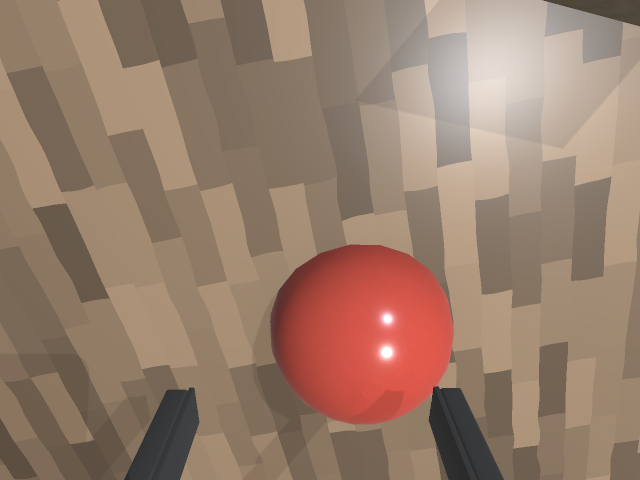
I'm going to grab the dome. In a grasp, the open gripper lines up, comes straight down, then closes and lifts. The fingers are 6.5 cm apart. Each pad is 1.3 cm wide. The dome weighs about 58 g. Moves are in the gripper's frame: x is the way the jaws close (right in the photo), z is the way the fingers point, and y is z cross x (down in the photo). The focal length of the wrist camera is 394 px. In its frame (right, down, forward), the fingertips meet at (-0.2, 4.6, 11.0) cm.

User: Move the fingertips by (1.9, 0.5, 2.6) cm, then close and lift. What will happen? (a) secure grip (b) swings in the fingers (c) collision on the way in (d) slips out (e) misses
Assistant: d

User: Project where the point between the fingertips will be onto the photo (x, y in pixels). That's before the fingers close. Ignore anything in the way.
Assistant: (368, 357)

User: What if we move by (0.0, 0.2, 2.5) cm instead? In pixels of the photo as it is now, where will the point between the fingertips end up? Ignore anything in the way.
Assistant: (314, 352)

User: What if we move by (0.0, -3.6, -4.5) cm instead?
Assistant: (314, 452)
